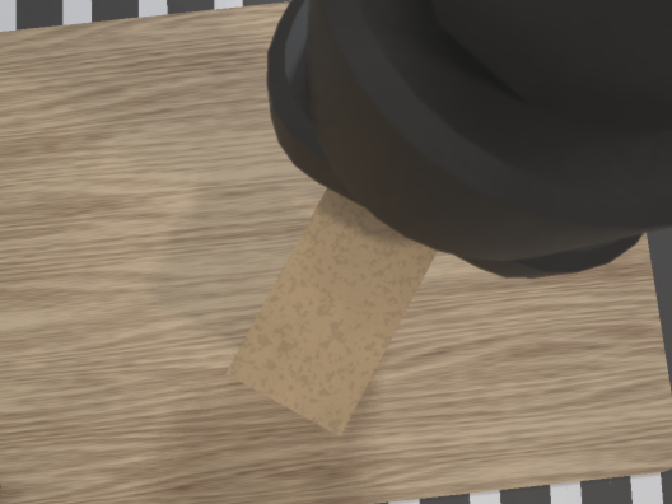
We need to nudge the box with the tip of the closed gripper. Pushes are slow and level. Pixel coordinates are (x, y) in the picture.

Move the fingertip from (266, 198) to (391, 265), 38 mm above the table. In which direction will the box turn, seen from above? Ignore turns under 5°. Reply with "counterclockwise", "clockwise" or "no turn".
clockwise
